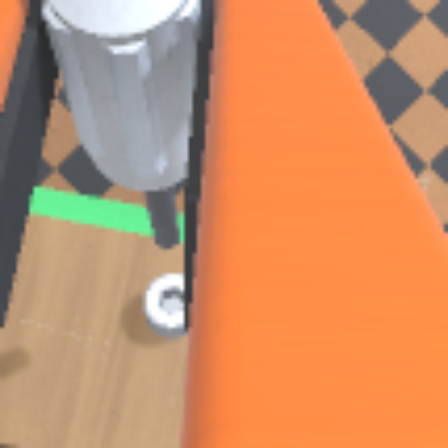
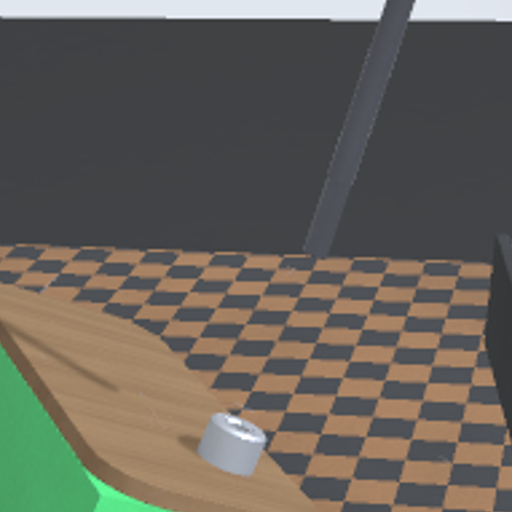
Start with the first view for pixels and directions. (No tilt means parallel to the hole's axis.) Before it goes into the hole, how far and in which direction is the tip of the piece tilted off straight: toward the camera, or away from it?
4° away from the camera
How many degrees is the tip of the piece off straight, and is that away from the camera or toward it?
4°, away from the camera
